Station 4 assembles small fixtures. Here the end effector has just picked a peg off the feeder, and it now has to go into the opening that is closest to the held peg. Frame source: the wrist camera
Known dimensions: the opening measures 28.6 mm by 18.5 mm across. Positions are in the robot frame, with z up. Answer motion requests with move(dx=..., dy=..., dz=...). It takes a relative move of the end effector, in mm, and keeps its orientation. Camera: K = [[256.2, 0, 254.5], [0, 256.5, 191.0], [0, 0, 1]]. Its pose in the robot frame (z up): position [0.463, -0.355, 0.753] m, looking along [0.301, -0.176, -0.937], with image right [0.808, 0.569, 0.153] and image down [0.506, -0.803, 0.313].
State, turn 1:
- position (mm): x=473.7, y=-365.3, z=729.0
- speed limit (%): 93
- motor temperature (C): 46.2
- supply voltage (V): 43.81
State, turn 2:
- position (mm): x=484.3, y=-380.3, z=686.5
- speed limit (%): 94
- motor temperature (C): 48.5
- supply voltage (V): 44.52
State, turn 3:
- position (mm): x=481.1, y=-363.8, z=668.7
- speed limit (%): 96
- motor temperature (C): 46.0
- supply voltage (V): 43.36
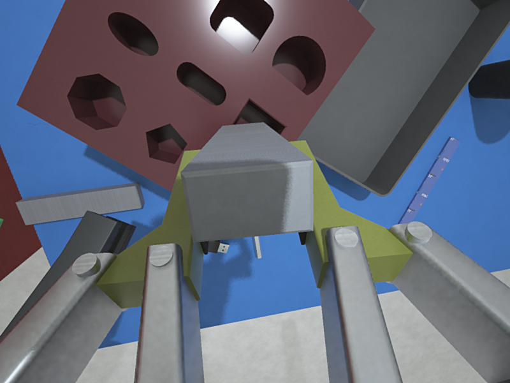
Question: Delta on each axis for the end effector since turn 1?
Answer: x=7.4, y=1.5, z=-60.3
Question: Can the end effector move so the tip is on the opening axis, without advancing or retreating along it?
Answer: move(dx=5.0, dy=10.5, dz=0.0)
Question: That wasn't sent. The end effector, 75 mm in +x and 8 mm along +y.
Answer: move(dx=75.0, dy=8.0, dz=0.0)
